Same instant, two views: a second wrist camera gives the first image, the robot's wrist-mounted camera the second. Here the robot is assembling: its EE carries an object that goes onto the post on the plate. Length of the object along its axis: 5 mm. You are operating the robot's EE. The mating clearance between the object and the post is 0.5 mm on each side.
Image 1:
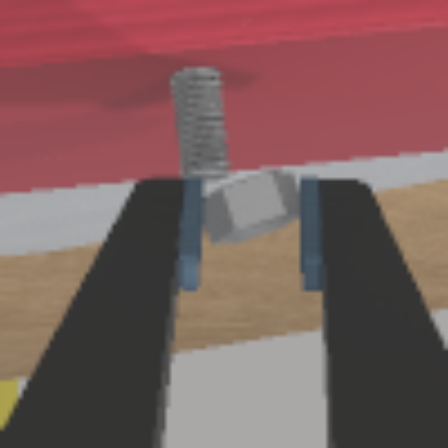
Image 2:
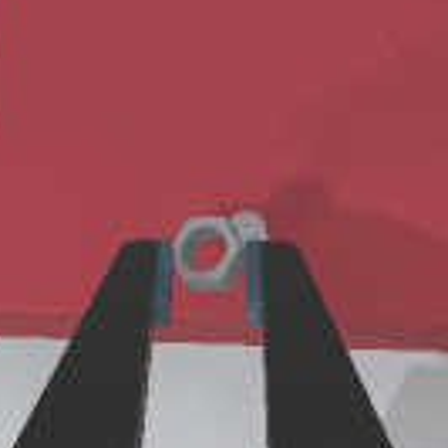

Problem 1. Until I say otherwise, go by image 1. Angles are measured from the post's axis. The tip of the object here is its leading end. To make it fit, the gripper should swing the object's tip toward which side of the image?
Right
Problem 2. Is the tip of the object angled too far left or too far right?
Too far left
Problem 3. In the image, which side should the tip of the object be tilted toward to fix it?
Right
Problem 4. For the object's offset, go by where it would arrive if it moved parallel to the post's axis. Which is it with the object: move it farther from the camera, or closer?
Move it farther from the camera, 5.6 mm.
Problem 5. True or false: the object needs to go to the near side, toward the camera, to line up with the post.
False
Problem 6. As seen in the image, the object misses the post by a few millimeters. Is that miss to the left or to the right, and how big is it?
To the right, 4.2 mm
